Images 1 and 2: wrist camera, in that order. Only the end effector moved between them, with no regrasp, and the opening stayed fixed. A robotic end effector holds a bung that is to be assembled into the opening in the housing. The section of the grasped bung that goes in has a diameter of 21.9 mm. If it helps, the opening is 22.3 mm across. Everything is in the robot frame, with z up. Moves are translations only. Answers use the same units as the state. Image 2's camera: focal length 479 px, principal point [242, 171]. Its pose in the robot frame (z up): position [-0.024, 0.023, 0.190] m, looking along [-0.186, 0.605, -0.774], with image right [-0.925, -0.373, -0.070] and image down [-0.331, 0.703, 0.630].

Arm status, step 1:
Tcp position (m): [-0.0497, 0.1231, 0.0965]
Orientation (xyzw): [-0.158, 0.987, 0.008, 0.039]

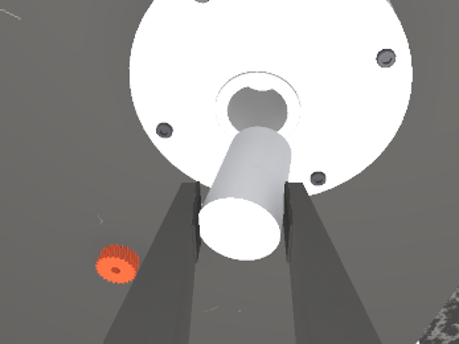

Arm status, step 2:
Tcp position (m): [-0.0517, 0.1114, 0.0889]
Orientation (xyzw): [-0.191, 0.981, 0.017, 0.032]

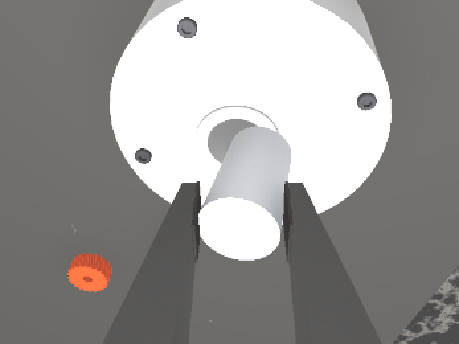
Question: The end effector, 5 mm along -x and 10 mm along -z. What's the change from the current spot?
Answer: [-0.0050, 0.0000, -0.0100]
